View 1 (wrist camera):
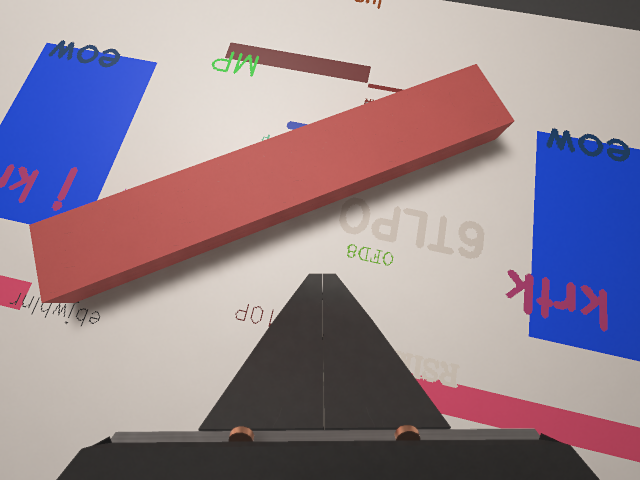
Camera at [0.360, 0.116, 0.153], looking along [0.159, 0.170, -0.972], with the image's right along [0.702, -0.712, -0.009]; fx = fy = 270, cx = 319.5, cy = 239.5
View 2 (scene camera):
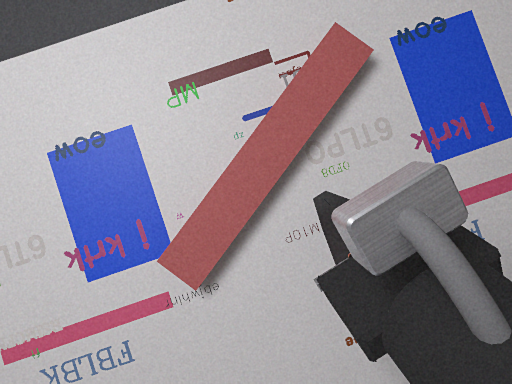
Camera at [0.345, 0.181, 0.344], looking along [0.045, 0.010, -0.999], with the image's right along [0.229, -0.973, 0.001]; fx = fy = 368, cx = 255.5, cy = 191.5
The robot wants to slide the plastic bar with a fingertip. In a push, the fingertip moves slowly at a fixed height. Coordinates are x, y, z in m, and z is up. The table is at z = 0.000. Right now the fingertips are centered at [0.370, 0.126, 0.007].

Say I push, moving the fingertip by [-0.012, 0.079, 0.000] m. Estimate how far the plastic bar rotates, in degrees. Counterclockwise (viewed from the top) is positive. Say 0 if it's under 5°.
-13

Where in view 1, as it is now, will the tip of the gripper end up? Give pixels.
[210, 197]

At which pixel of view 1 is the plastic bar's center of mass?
[283, 178]

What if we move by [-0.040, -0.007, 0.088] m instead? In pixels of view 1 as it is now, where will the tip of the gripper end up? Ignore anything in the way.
[201, 408]

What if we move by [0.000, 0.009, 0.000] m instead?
[310, 266]

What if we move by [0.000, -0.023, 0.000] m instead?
[353, 309]
